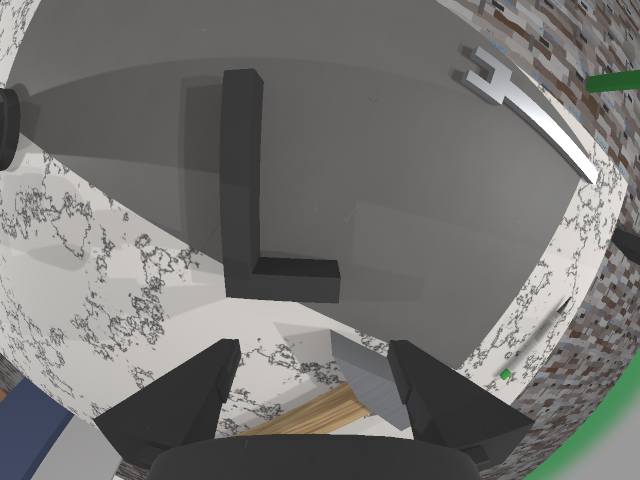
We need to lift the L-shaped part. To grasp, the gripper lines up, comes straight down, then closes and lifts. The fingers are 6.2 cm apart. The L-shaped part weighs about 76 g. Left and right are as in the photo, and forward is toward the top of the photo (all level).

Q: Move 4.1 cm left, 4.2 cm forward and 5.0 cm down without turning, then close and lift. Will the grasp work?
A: No

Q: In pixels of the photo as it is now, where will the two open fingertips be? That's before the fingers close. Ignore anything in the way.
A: [185, 221] and [294, 221]

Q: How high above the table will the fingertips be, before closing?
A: 3.1 cm
